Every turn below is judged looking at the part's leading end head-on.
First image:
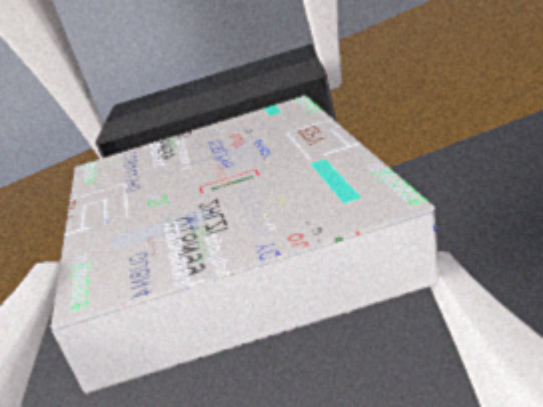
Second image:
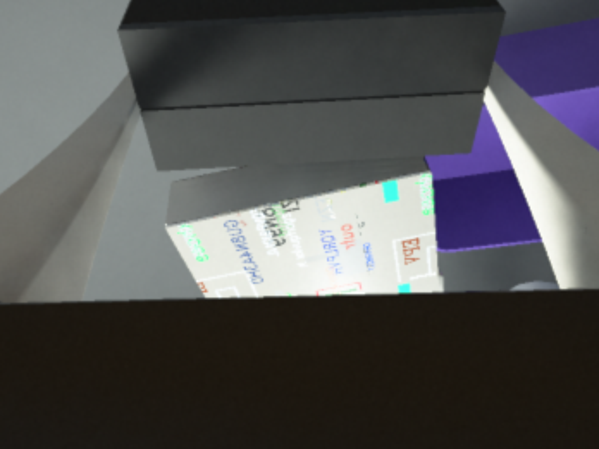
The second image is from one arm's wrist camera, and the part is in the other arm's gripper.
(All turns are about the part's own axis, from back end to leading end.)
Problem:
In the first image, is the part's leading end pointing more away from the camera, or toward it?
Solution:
away
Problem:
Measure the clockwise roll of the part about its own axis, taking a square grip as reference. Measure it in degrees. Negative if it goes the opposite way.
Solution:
13
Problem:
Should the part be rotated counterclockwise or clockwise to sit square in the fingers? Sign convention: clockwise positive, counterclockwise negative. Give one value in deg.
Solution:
-13
